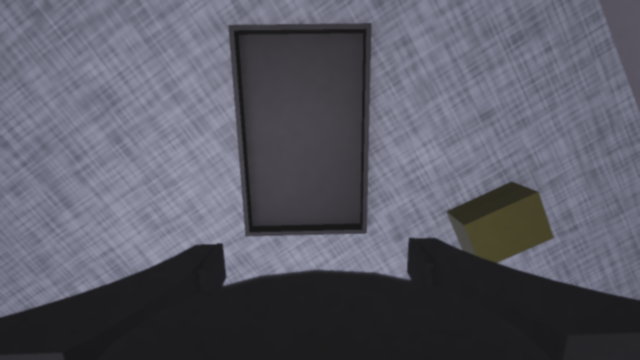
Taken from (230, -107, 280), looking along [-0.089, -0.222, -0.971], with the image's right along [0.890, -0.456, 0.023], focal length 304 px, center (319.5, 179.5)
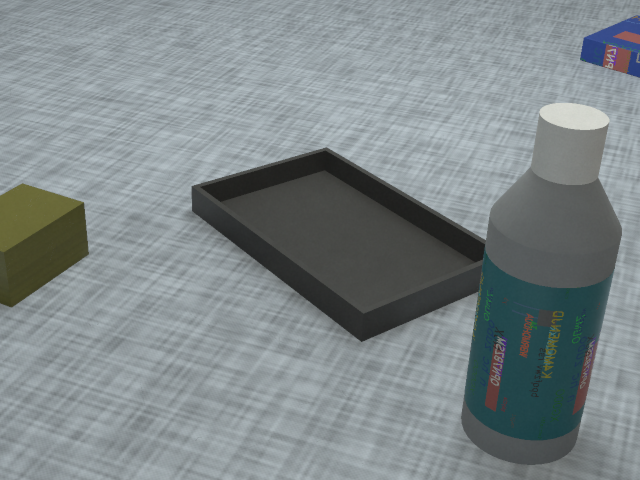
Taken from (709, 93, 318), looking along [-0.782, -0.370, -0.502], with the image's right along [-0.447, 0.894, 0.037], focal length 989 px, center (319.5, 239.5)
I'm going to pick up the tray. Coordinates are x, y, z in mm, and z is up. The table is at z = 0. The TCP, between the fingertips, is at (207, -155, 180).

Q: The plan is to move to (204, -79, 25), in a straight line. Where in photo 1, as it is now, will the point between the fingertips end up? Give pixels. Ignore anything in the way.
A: (267, 89)

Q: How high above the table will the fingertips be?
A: 25 mm

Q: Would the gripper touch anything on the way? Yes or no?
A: No
